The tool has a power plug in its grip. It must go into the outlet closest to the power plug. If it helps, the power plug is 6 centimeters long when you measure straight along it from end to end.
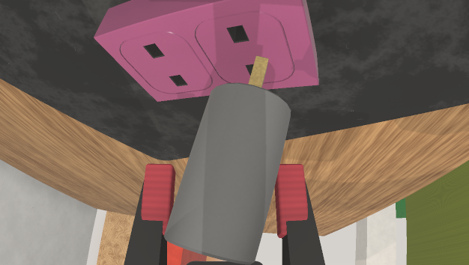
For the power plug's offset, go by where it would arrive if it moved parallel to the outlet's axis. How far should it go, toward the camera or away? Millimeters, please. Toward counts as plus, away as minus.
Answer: -3 mm
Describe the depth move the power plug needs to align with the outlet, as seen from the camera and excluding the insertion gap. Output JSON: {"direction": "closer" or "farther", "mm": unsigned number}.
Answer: {"direction": "farther", "mm": 3}
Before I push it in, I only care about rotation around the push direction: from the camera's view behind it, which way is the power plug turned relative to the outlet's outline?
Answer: Clockwise
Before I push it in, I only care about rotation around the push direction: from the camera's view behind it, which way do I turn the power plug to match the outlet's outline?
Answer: Counterclockwise
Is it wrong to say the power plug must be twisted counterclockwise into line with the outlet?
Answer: No
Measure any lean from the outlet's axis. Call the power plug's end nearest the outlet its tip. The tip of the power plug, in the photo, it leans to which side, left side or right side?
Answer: right
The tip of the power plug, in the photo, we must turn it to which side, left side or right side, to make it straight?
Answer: left
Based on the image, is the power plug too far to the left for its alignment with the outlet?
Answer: No
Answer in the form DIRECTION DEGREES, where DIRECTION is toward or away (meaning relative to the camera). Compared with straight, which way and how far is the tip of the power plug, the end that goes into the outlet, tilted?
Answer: toward 5.2
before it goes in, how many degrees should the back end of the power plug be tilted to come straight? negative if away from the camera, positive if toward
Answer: +5.2°
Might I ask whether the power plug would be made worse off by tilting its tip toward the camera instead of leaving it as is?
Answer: Yes
